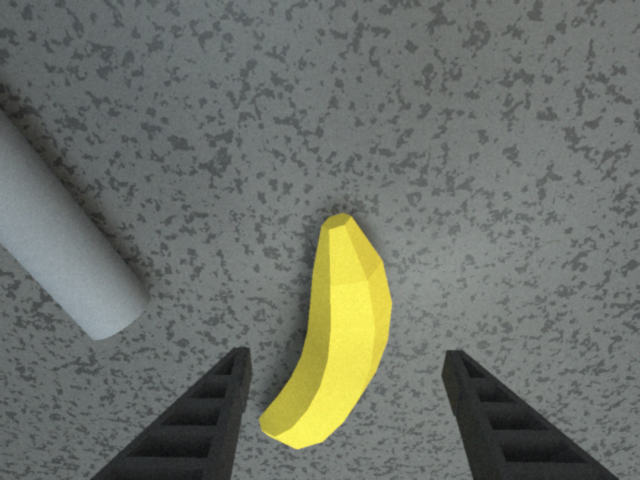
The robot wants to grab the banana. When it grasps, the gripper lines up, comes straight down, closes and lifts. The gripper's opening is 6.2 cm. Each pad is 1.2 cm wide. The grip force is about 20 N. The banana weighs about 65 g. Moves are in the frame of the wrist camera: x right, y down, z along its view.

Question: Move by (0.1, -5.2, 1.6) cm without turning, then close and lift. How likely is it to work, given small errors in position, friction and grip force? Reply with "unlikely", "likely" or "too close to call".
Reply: unlikely

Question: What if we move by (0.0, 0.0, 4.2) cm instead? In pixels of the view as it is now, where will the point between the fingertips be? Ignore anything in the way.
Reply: (340, 332)

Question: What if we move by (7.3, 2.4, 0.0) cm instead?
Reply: (572, 435)

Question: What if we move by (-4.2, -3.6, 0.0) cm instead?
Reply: (216, 250)

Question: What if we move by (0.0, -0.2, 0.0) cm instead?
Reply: (347, 356)

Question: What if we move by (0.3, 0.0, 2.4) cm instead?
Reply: (350, 343)

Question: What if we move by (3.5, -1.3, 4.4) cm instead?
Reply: (421, 301)
